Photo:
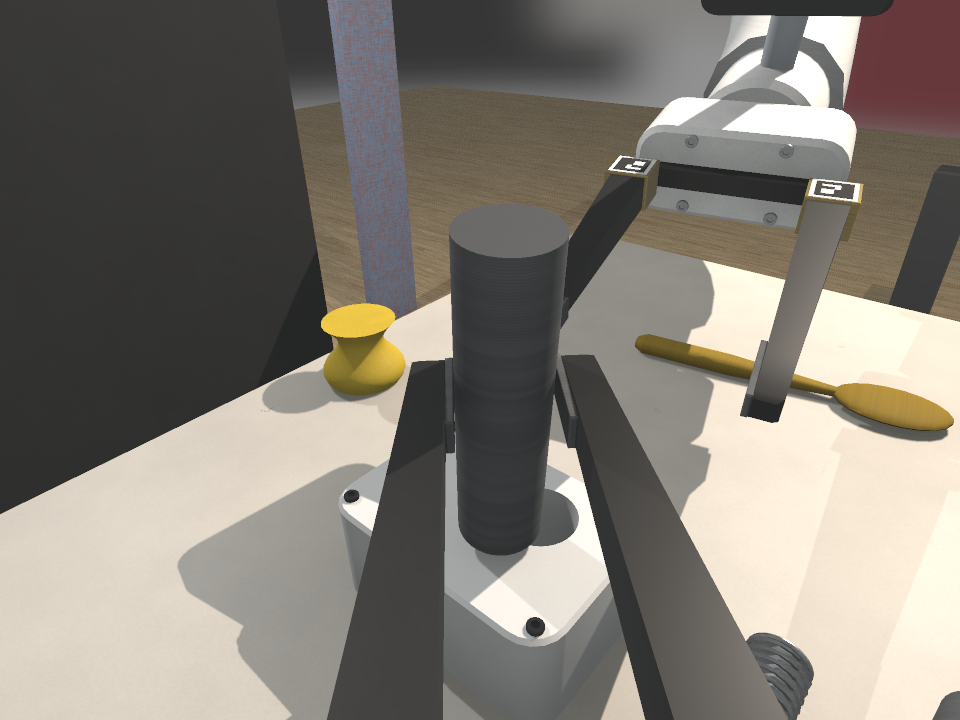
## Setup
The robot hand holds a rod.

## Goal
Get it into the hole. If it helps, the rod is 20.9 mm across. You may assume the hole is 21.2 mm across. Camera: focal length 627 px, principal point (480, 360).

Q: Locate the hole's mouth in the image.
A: (538, 515)
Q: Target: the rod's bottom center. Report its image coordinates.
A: (499, 519)
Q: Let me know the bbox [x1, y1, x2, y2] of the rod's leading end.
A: [458, 487, 541, 555]
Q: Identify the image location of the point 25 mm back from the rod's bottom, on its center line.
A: (501, 450)
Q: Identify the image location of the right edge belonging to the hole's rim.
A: (578, 516)
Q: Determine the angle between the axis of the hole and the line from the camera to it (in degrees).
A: 45
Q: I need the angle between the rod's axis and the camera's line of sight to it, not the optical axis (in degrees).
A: 38
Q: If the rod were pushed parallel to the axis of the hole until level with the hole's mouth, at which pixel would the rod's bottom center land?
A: (499, 531)
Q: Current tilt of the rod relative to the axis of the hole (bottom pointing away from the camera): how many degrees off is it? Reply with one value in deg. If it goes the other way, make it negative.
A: 7
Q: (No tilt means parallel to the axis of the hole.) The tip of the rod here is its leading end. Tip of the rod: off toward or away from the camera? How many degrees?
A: Away, 7°
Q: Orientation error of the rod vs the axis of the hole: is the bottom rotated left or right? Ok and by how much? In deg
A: 2 degrees left
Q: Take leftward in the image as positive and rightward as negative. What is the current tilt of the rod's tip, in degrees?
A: 2°
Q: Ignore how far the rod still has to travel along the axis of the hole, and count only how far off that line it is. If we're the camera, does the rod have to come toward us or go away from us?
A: away from us
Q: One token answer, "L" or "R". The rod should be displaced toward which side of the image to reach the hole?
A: R
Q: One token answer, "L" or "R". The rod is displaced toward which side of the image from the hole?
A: L
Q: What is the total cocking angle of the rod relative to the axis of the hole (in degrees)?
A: 7
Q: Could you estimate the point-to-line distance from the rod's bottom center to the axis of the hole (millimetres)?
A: 11.7
